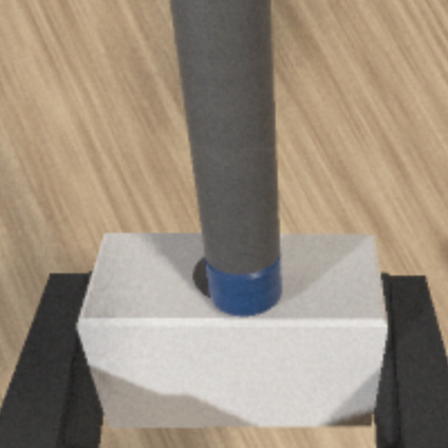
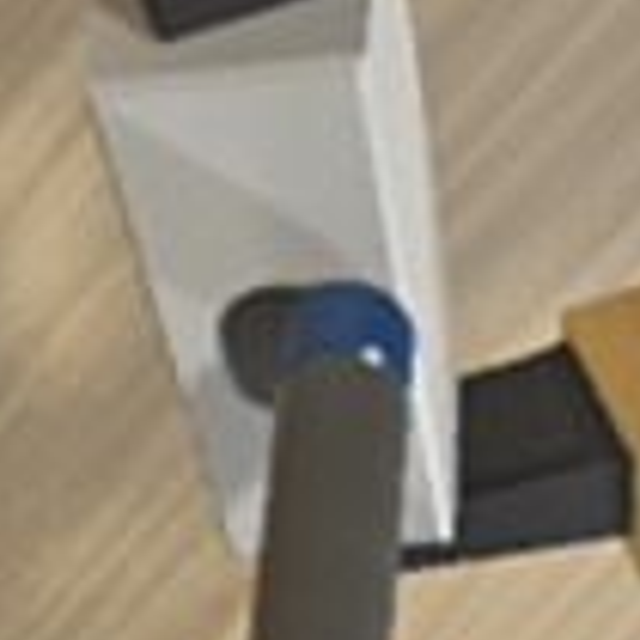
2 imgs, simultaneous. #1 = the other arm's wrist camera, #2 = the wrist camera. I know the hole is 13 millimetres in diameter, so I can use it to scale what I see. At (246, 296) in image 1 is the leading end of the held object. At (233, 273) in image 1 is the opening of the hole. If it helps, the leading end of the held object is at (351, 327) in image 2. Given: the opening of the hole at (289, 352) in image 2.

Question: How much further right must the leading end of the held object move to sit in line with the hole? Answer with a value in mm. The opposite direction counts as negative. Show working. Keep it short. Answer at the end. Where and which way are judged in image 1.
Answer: Leading end at (246, 296), hole at (233, 273)
Gap along the axis ≈ 0.6 mm
Pushed straight in, it lands at (246, 299)
Its miss has a component of 11.3 px right
Scale that way ≈ 6.43 px/mm
Offset = 11.3 / 6.43 = 1.8 mm
Final answer: -1.8

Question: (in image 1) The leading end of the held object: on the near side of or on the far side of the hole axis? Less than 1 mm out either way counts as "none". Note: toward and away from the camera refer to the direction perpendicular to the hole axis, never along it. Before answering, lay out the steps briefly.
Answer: Image 1: leading end at (246, 296), hole at (233, 273)
Image 2: leading end at (351, 327), hole at (289, 352)
Let g be the gap along the axis, d the offset away from image 1's camera, and s the offset to the right in image 1
s ≈ 1.8 mm
In image 1 it looks -3.5 mm out along the axis: 0.73 g + 0.68 d - 0.01 s = -3.5
In image 2 it looks 4.8 mm across the axis (right is positive): -0.93 d - 0.37 s = 4.8
Solving: g = 0.7 mm, d = -5.9 mm
Final answer: Near side
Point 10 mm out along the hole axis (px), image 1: (230, 224)
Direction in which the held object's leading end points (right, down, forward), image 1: [0.00, 0.73, 0.69]
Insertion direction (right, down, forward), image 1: [-0.03, 0.71, 0.71]
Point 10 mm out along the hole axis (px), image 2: (281, 437)
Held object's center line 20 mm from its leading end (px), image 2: (333, 511)
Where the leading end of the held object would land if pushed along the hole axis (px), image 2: (352, 322)
